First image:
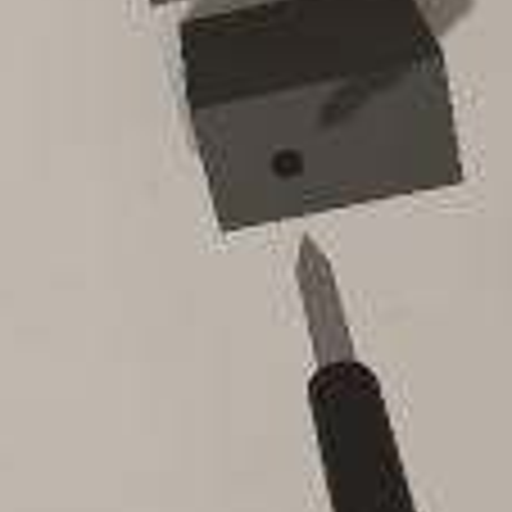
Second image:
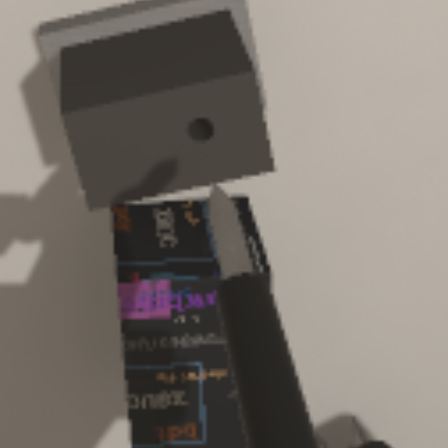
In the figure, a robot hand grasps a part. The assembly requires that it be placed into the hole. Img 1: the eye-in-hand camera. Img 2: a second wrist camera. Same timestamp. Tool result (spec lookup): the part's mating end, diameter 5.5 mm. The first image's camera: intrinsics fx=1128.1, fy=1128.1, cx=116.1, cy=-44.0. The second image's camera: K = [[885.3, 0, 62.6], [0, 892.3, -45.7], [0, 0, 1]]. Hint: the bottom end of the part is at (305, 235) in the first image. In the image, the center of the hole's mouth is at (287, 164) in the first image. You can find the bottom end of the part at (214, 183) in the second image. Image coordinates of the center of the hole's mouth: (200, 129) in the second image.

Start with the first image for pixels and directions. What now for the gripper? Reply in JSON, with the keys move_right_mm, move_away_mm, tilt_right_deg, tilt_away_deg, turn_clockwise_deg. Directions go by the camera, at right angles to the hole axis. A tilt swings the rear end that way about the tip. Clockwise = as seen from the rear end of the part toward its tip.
{"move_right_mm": -0.1, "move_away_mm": 0.2, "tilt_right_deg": 0, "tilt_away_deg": 0, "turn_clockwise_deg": 0}
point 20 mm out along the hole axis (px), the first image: (305, 237)
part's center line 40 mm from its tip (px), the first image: (355, 436)
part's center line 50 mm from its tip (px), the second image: (266, 382)
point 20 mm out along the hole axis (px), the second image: (215, 183)
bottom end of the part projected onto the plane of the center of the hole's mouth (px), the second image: (200, 130)
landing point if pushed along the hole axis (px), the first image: (287, 163)
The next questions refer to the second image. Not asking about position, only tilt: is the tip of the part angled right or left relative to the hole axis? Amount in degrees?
0 degrees
